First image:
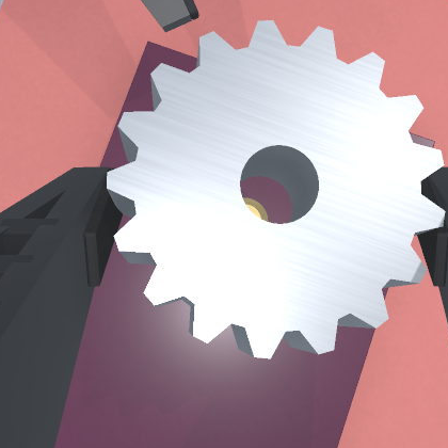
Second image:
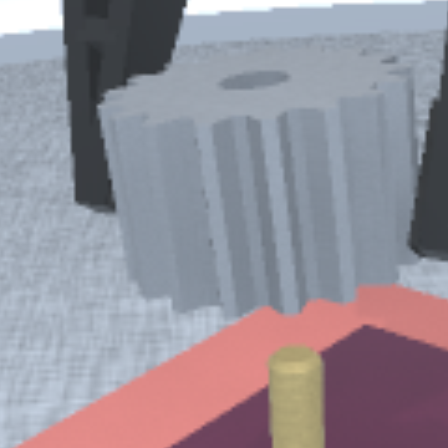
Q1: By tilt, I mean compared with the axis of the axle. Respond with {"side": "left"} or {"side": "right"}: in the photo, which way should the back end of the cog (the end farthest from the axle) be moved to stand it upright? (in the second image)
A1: {"side": "right"}

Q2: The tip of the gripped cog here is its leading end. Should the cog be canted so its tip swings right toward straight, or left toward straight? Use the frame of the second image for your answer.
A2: Left

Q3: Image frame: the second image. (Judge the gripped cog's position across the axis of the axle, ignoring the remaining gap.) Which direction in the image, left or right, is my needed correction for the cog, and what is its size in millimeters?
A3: Right, 1.5 mm

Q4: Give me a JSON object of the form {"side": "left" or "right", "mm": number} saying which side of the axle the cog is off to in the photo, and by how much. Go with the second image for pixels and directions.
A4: {"side": "left", "mm": 1.5}
